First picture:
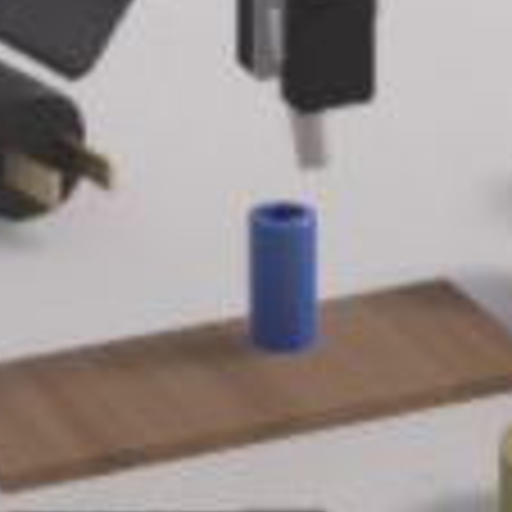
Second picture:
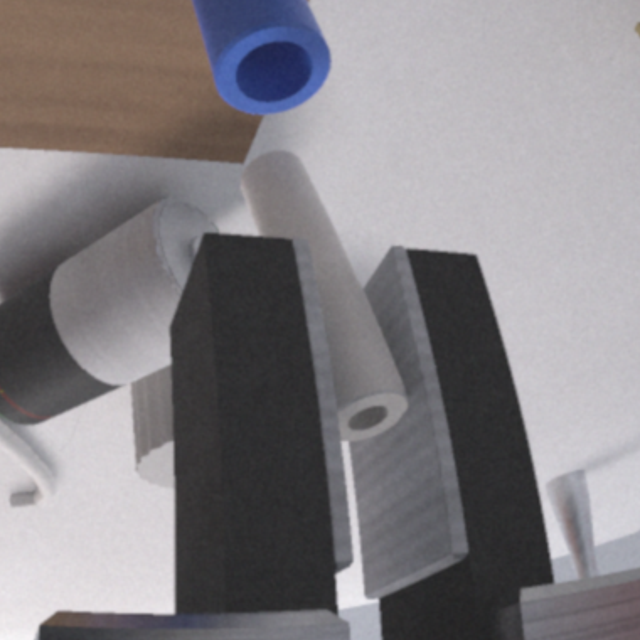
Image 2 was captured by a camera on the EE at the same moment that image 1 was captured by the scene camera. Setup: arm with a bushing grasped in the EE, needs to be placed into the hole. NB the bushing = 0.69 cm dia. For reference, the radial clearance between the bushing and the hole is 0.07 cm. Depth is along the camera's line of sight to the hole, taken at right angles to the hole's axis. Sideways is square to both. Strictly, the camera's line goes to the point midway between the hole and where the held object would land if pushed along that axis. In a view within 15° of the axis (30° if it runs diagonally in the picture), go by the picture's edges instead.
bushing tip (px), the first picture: (316, 162)
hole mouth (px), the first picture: (281, 212)
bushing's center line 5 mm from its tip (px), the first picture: (311, 136)
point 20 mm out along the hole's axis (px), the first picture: (280, 104)
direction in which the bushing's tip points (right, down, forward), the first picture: [0.19, 0.86, 0.48]
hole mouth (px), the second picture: (274, 72)
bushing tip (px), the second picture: (273, 178)
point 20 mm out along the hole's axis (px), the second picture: (325, 229)
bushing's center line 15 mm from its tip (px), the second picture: (319, 288)
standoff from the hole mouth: 8 mm
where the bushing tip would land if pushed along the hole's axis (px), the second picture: (256, 121)
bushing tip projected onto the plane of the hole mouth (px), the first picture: (317, 205)

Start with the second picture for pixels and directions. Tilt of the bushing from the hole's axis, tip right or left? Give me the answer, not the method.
left

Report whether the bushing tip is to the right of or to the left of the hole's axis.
left

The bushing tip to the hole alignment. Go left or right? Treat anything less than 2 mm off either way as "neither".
right

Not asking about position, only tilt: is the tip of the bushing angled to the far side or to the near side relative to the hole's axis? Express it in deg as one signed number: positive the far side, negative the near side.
7.7

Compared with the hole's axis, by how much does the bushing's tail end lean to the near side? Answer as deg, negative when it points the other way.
7.7

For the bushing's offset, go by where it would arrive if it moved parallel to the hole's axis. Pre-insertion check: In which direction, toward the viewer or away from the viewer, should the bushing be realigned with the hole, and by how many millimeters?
Toward the viewer, 6 mm

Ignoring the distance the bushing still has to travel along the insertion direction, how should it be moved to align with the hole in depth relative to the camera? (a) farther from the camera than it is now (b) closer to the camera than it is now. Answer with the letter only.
b

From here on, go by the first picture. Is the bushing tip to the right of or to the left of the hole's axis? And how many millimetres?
6 mm right

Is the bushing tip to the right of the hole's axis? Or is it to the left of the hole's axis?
right
